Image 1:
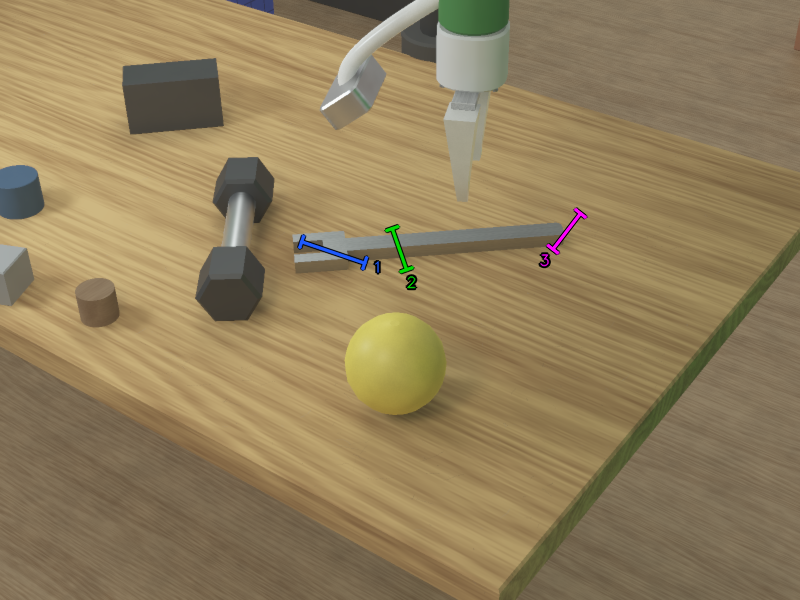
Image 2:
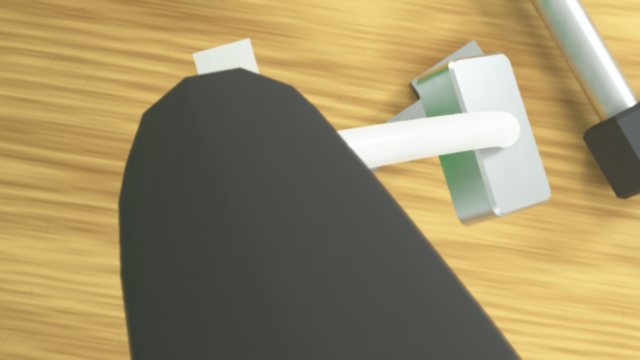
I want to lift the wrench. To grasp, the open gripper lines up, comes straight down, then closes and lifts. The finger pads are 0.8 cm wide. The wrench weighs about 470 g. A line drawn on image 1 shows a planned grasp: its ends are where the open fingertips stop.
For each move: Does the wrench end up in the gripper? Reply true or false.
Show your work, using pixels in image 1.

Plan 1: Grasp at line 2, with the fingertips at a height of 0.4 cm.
Open fingertips: [392, 228] and [406, 269]
Way in: clear.
The fingers overlap it by 0.7 cm from their tips.
Width at the pads: 1.9 cm
Once gripped, the pads press on it head-on.
Weight: about 470 g
Center of mass: [417, 244], 1.6 cm horizontally from the middle of where it's gripped
The pads can hold that.
Answer: true
